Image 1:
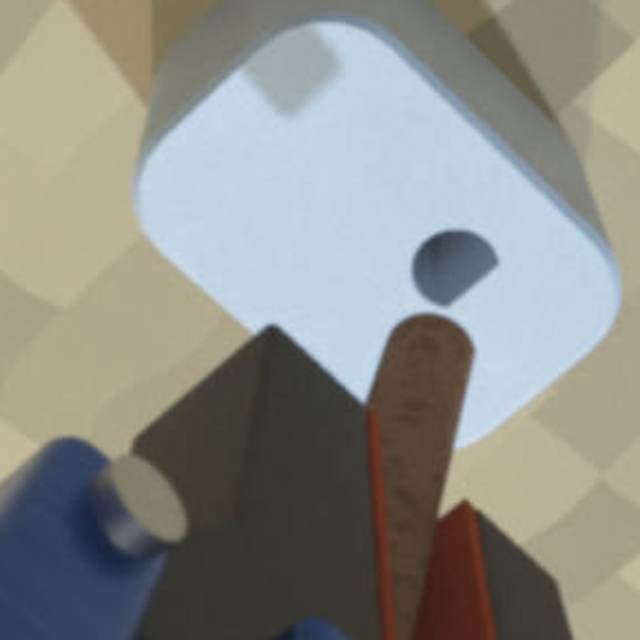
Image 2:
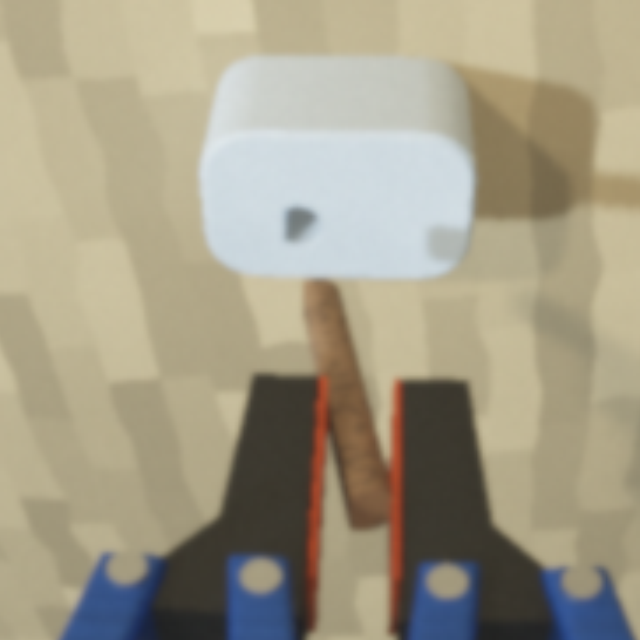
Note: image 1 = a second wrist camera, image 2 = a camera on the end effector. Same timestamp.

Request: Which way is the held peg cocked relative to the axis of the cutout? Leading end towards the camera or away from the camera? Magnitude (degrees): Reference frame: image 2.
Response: 5° away

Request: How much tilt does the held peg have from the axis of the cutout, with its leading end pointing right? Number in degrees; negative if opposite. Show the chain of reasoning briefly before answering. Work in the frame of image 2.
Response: Leading end at [316, 297]
30 mm back along its center line: [347, 431]
If it were straight, that would be at [305, 445]
The difference has a component of 41.1 px right
At about 7.44 px/mm, that's 41.1 / 7.44 = 5.5 mm
Its rear end leans asin(5.5 / 30) = 11° that way, so its leading end points left
Final answer: -11

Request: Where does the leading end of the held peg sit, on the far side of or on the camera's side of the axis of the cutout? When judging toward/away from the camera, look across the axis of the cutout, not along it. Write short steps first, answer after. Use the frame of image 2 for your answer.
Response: Image 2: leading end at [316, 297], cutout at [298, 226]
Image 1: leading end at [430, 354], cutout at [455, 268]
Let g be the gap along the axis, d the offset away from image 2's camera, and s the offset to the right in image 2
s ≈ 3.8 mm
In image 2 it looks 10.6 mm out along the axis: 0.63 g + 0.78 d - 0.01 s = 10.6
In image 1 it looks 6.7 mm out along the axis: 0.47 g - 0.43 d - 0.77 s = 6.7
Solving: g = 19.0 mm, d = -1.7 mm
Final answer: camera's side
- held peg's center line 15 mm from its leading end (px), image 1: [405, 442]
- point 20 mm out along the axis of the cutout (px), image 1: [474, 383]
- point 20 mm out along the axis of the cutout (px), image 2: [290, 307]
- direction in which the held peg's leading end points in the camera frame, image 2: [-0.16, -0.48, 0.86]
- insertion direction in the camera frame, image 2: [0.03, -0.55, 0.83]
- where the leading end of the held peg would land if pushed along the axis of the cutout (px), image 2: [322, 221]
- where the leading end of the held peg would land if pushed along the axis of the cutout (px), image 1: [417, 249]

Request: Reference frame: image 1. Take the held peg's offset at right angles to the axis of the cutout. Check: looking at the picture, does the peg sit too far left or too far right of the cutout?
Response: Too far left
